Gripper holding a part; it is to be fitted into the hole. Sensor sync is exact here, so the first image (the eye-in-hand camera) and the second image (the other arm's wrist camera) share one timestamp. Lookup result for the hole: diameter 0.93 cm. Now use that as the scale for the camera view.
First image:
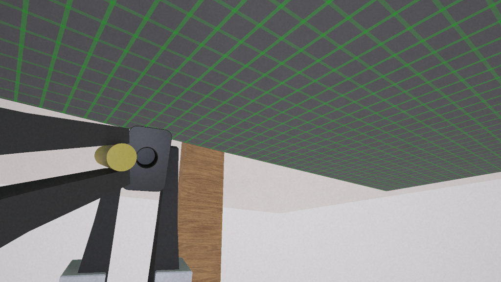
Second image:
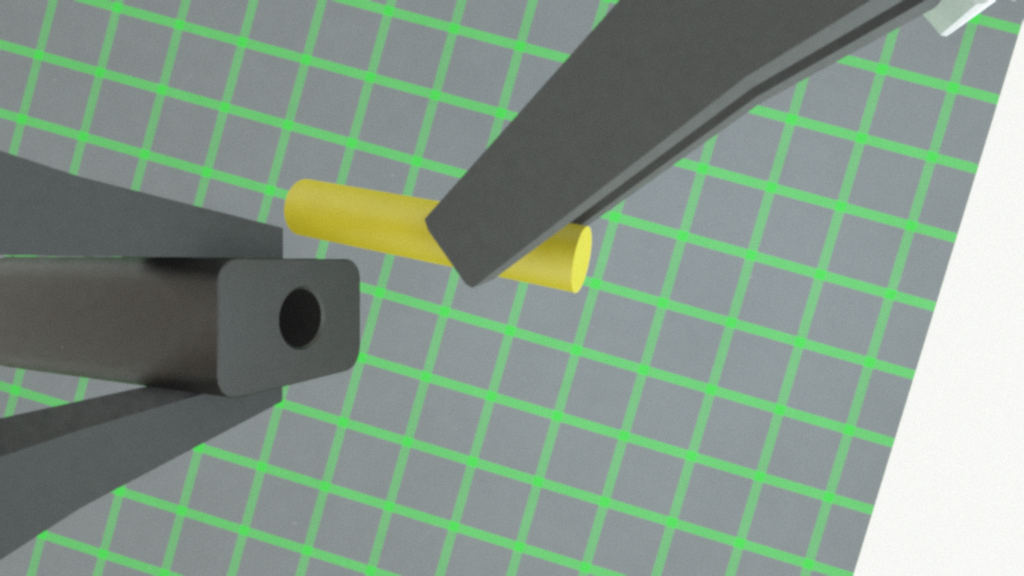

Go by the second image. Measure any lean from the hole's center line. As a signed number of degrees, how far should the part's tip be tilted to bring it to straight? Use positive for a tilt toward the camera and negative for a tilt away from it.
-4°

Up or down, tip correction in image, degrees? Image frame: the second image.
Down 10°

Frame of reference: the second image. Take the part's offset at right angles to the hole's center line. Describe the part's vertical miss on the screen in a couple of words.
Too far up

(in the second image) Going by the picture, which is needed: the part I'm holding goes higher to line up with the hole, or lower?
lower

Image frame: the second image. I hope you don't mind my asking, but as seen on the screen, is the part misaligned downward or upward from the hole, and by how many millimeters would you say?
Upward, 17.6 mm

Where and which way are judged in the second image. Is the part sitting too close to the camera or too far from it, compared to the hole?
Too close

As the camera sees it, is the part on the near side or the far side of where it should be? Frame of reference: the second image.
the near side

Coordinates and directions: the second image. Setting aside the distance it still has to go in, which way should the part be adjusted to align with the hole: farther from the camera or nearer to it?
Farther
